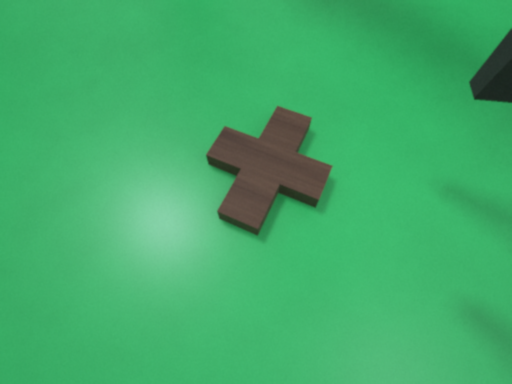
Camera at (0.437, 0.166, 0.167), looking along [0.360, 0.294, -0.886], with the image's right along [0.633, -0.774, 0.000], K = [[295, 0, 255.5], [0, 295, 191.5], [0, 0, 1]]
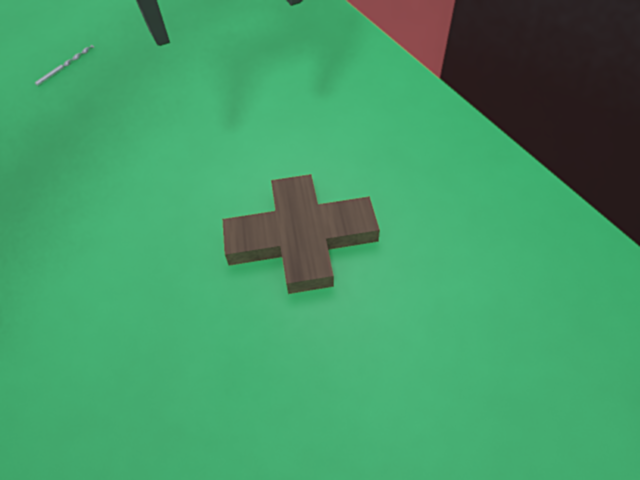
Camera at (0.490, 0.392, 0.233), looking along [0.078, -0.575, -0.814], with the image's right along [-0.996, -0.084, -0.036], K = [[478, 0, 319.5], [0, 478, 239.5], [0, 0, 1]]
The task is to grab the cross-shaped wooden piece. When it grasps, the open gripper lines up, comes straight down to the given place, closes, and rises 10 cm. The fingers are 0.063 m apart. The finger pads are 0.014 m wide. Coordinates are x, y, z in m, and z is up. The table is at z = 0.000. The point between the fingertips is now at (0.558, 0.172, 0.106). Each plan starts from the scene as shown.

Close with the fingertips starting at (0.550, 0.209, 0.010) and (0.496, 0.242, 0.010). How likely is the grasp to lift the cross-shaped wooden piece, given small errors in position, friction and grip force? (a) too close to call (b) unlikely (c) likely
a

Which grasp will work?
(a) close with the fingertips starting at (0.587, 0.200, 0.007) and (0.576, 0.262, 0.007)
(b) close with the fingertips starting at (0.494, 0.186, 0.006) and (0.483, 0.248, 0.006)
(b)

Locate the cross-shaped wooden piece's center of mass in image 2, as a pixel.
(300, 230)

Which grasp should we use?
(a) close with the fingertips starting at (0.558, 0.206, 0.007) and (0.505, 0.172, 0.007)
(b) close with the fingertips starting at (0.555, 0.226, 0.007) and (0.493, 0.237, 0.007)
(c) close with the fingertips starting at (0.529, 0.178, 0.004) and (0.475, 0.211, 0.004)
(a)
